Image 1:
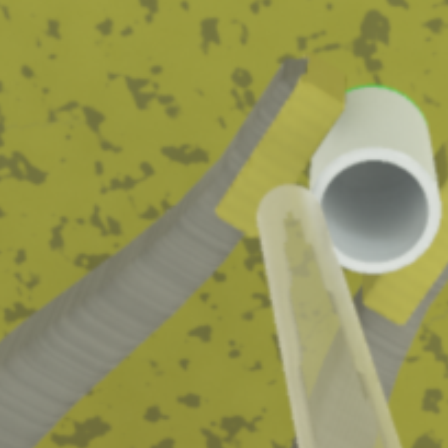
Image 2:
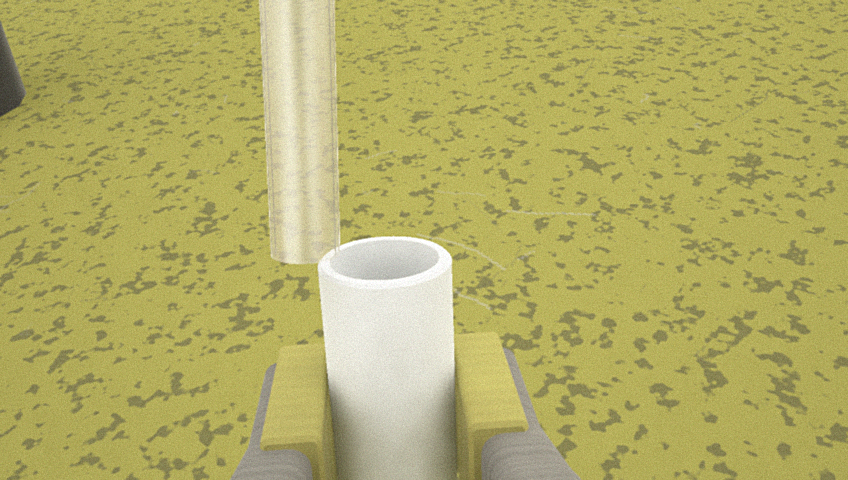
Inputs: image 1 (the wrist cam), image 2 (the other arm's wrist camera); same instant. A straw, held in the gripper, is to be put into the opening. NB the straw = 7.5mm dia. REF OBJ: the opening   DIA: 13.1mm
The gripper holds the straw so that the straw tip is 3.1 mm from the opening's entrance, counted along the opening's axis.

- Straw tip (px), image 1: [289, 215]
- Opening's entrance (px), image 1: [374, 212]
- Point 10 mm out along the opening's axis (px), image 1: [375, 238]
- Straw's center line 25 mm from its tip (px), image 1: [304, 274]
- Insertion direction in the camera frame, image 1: [-0.05, -0.32, 0.95]
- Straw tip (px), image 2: [305, 254]
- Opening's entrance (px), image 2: [384, 258]
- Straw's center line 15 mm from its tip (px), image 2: [301, 117]
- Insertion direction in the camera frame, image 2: [0.04, 0.94, 0.35]
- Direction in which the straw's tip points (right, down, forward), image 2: [0.00, 0.97, 0.25]
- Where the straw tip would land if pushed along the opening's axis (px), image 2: [308, 279]
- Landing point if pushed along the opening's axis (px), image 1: [290, 208]
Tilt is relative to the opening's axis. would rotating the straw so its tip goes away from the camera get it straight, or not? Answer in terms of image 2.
yes
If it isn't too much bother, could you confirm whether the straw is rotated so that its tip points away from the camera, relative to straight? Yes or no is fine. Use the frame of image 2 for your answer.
No
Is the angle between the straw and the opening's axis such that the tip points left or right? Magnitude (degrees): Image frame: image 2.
3° left
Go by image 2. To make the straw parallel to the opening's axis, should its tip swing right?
Yes
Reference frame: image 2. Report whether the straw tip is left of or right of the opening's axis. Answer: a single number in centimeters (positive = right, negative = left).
-0.89
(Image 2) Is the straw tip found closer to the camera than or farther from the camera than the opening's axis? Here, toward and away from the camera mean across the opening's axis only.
Closer
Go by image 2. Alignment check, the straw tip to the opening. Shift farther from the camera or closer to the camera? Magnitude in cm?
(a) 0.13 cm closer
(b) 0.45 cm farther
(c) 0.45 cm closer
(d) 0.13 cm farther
b
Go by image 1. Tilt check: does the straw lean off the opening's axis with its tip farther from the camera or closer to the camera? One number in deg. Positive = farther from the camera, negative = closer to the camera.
4
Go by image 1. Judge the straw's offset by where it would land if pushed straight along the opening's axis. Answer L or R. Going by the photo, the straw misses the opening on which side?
L
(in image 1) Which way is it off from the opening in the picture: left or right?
Left
